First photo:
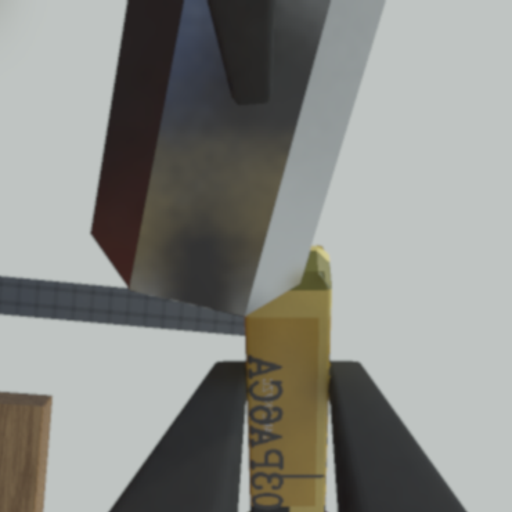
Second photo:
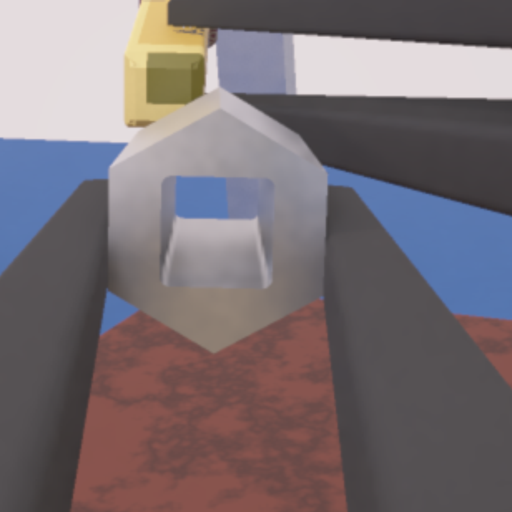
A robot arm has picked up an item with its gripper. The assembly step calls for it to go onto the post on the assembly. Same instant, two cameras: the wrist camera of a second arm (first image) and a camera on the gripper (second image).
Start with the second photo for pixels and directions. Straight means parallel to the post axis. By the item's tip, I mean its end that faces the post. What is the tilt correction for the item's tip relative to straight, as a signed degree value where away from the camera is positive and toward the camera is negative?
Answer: -15°
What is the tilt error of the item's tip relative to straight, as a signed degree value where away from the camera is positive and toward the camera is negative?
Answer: +15°
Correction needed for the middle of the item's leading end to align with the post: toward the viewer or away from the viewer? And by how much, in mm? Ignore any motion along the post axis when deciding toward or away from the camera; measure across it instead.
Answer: toward, 11.7 mm
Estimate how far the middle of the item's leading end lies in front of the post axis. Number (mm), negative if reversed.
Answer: -11.7
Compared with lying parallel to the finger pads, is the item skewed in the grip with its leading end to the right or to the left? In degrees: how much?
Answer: 0 deg
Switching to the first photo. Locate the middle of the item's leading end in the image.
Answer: (196, 260)
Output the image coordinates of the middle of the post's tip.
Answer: (287, 258)
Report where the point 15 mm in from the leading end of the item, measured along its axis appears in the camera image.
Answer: (220, 157)
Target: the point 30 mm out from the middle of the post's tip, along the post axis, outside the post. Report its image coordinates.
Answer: (287, 46)
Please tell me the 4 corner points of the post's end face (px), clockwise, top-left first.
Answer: (253, 243), (322, 243), (324, 274), (250, 274)
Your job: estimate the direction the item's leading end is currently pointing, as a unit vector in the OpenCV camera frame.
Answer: [-0.26, 0.83, 0.50]
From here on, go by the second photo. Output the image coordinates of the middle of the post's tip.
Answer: (163, 94)
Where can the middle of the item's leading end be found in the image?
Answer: (217, 178)
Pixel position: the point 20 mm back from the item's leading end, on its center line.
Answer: (217, 198)
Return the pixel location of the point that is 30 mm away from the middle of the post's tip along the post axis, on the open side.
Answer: (149, 167)
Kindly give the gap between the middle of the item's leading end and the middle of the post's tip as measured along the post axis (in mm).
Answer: 3.8 mm
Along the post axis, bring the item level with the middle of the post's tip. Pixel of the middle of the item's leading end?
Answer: (217, 169)
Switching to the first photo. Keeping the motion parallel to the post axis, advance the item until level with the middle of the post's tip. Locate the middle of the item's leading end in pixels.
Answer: (197, 285)
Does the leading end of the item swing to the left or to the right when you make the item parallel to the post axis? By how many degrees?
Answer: right, 15 deg
